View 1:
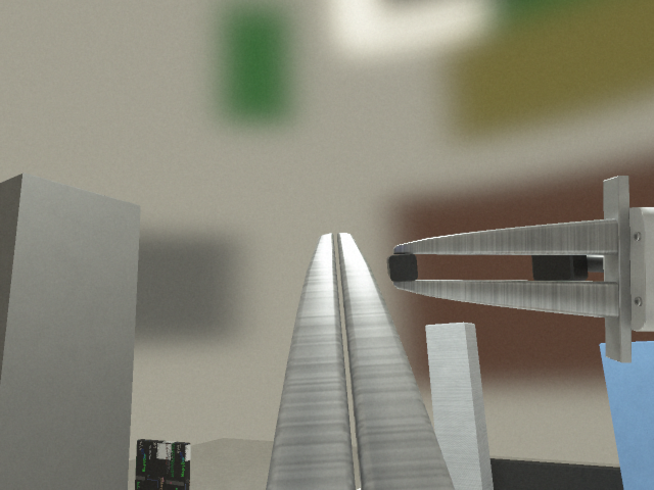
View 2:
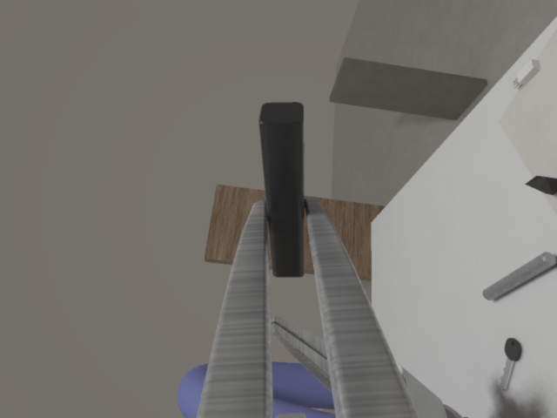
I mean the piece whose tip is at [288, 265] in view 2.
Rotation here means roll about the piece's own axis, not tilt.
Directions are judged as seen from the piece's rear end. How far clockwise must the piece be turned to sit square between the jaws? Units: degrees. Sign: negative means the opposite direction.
-5.4
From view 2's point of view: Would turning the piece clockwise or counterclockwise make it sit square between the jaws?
Counterclockwise
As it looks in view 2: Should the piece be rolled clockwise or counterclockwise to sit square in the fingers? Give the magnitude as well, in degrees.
Counterclockwise, 5.4 deg
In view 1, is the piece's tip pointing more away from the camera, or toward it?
Toward
